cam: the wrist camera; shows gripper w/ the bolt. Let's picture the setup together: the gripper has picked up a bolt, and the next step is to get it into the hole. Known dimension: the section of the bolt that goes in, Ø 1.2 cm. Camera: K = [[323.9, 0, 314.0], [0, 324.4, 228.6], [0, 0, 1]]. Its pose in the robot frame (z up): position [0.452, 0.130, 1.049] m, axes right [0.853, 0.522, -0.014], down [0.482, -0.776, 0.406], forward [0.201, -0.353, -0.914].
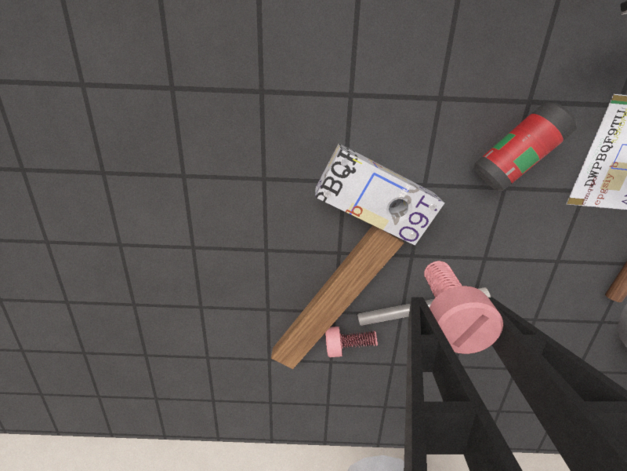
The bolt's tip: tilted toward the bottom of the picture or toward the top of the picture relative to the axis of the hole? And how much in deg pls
up, 0.2°

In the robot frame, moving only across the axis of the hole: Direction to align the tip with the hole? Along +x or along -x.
-x

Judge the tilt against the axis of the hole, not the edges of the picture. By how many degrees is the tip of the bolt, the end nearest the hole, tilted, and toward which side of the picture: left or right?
2.1° to the right

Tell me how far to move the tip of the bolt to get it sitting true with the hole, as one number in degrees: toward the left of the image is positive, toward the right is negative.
2.1°

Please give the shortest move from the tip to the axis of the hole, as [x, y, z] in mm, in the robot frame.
[-6.9, 3.8, 0.0]

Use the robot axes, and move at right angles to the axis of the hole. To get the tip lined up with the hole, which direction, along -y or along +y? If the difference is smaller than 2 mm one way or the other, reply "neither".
+y

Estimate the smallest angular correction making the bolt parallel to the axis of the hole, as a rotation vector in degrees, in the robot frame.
[-1, 2, 0]

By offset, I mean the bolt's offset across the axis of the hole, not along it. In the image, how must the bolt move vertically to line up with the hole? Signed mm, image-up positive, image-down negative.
+6.9 mm

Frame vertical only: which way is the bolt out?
Toward the bottom

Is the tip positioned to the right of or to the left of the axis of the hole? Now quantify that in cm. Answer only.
right, 0.39 cm

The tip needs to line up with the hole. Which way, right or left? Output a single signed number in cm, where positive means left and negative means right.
+0.39

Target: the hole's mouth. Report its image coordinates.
[399, 209]

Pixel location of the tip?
[437, 271]

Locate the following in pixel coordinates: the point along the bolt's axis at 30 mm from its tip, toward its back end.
[460, 314]

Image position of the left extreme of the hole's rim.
[389, 209]

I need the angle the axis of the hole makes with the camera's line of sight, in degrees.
24.6°

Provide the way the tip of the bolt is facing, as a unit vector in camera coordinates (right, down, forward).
[0.05, -0.41, 0.91]

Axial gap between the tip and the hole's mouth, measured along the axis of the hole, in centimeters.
6.28 cm

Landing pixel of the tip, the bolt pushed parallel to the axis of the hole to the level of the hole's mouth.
[404, 219]
